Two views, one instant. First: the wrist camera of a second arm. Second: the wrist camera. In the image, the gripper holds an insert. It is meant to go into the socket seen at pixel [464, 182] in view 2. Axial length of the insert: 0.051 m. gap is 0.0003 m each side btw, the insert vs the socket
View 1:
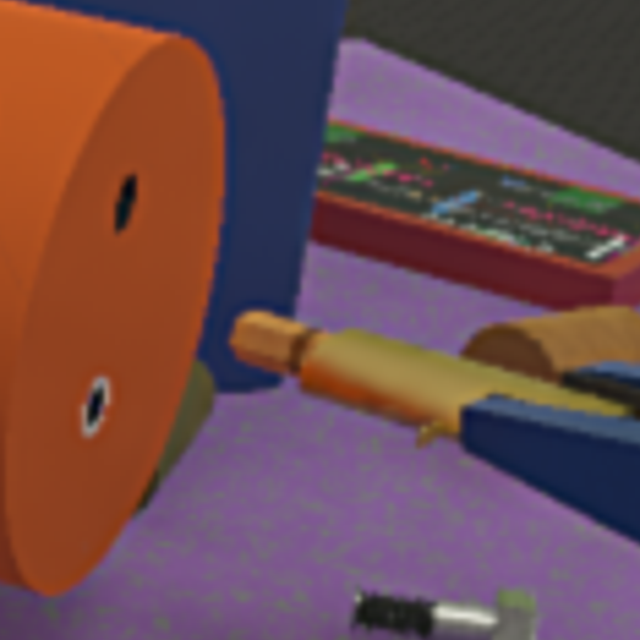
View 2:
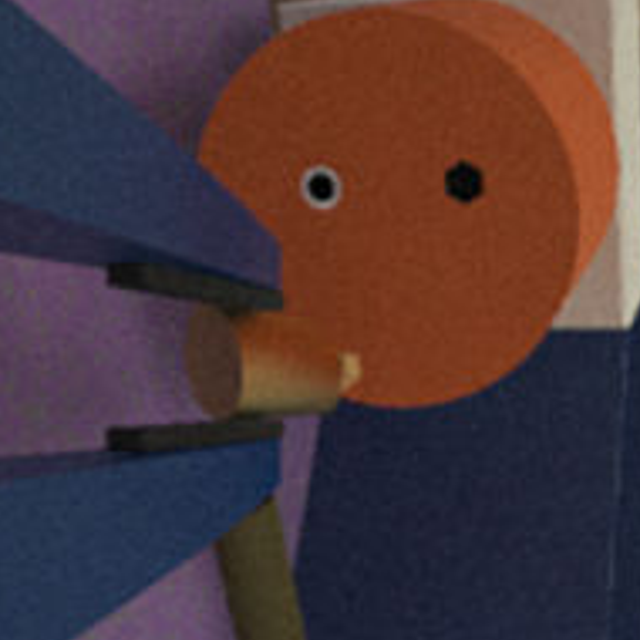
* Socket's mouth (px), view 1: [125, 203]
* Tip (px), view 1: [245, 334]
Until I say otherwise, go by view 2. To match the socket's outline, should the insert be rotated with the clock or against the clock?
with
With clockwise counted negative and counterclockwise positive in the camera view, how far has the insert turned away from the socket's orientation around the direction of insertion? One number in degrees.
+10.4°
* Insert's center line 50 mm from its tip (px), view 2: [216, 361]
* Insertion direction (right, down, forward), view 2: [0.24, -0.34, 0.91]
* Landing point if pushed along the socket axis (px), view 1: [183, 319]
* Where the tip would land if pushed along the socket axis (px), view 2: [360, 353]
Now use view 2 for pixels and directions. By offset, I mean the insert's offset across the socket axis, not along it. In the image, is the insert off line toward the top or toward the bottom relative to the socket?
Toward the bottom
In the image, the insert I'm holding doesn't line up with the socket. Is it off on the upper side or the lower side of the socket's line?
lower
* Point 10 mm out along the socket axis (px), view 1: [212, 224]
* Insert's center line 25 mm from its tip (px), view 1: [419, 387]
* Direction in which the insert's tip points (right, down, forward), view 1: [-0.82, -0.19, 0.54]
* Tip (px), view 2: [343, 369]
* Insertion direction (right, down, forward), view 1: [-0.95, -0.21, 0.22]
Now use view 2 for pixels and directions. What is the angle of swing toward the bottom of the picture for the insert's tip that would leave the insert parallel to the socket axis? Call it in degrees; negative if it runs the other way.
-20.0
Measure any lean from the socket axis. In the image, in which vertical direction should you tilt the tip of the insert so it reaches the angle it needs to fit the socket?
Up
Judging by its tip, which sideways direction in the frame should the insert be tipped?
Right
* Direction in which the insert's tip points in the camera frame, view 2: [0.20, 0.00, 0.98]
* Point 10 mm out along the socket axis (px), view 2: [446, 195]
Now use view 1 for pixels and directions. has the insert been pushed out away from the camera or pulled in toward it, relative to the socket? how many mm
pushed out away from the camera, 31.8 mm
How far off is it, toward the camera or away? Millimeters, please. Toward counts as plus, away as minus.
-31.8 mm
